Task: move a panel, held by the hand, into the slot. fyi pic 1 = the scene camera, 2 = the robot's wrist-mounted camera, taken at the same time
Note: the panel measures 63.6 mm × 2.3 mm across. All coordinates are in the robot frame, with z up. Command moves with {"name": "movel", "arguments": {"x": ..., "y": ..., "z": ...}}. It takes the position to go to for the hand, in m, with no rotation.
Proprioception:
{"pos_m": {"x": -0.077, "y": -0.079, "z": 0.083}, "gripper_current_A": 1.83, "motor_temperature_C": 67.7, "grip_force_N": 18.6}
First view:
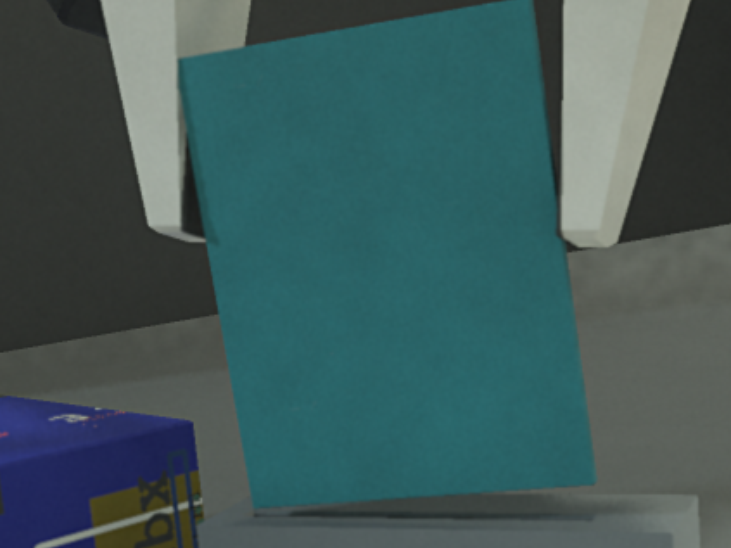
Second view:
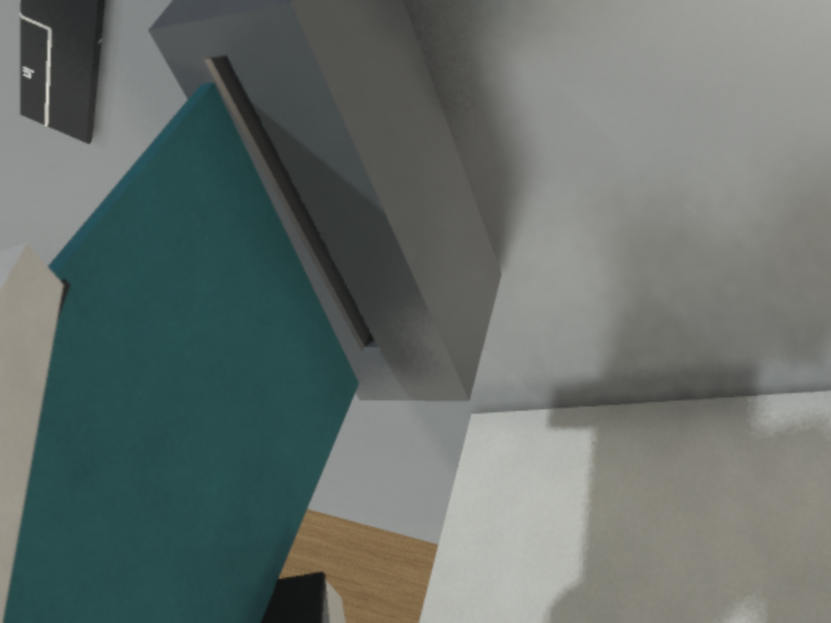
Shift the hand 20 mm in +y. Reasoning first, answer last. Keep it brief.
Now at {"x": -0.077, "y": -0.079, "z": 0.083}
Move by {"x": 0.000, "y": 0.020, "z": 0.000}
x: -0.077 + 0.000 = -0.077
y: -0.079 + 0.020 = -0.059
z: 0.083 + 0.000 = 0.083
Answer: {"name": "movel", "arguments": {"x": -0.077, "y": -0.059, "z": 0.083}}
